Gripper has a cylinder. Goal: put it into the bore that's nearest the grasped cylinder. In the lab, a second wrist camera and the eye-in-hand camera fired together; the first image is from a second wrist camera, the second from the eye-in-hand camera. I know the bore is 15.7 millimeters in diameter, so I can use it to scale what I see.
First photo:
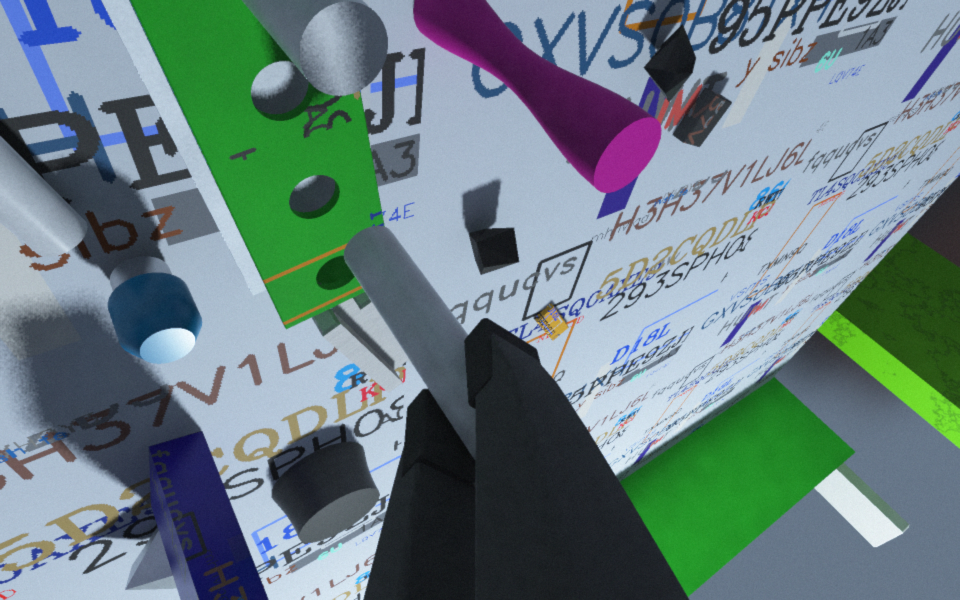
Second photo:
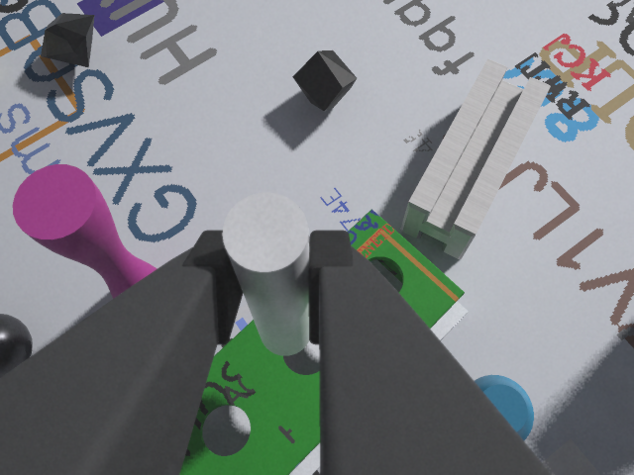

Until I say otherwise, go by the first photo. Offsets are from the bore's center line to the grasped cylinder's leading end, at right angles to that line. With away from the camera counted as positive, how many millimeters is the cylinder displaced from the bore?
-2.3 mm
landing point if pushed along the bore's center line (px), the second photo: (291, 350)

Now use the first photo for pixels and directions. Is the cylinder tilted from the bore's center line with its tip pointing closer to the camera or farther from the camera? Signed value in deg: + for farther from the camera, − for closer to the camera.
0
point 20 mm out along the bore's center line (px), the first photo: (344, 239)
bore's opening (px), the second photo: (306, 350)
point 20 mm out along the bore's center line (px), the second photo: (304, 337)
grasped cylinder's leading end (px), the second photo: (285, 329)
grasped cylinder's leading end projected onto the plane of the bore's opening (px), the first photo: (323, 184)
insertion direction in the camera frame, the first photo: [-0.55, -0.67, 0.50]
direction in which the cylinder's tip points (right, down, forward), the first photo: [-0.54, -0.68, 0.49]
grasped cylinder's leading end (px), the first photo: (369, 247)
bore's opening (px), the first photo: (315, 197)
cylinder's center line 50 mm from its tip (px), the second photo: (274, 276)

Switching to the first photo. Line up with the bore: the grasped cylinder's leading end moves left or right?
left

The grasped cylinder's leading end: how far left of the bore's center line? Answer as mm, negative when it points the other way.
-4.3

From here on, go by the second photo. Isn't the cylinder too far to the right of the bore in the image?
No
